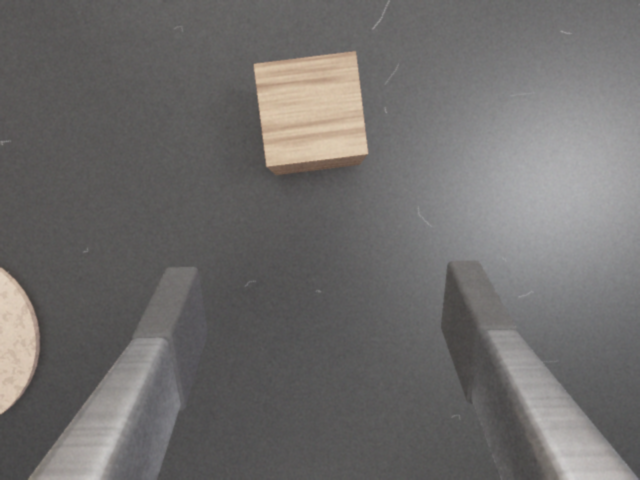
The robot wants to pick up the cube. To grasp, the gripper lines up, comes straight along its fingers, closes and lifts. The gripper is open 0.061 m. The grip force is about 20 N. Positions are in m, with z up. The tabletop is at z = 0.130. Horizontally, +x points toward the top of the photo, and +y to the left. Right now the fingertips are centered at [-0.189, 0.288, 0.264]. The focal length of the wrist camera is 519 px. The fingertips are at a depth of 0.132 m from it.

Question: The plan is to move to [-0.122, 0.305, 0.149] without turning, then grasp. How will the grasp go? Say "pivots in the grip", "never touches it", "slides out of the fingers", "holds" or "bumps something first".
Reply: bumps something first
